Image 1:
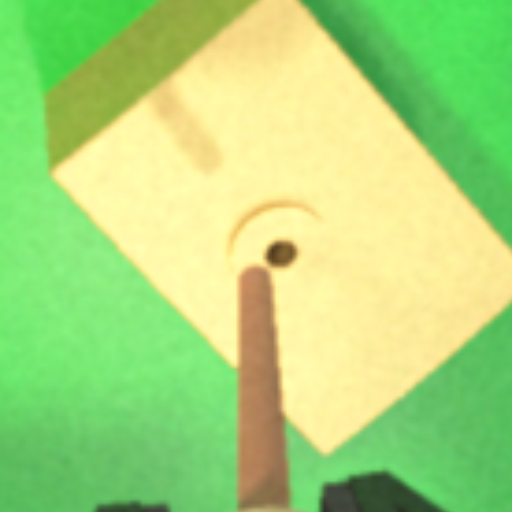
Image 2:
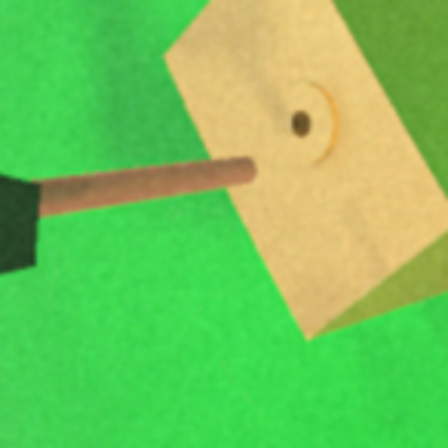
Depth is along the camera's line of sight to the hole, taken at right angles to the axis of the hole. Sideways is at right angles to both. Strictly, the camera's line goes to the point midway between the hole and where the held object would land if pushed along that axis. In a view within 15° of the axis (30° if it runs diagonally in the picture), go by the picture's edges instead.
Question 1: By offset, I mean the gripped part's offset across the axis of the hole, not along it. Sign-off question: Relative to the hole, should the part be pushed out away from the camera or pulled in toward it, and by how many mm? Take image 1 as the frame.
Out away from the camera, 9 mm
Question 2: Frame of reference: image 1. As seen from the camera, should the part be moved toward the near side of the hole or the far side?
far
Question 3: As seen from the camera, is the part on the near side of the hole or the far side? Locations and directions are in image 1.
near
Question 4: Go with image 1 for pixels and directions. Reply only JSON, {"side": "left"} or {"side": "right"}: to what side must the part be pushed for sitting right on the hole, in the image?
{"side": "right"}
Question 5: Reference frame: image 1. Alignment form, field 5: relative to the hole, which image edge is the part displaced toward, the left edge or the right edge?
Left edge
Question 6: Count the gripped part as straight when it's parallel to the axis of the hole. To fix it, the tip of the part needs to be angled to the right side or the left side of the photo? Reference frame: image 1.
It needs to be angled to the left side.
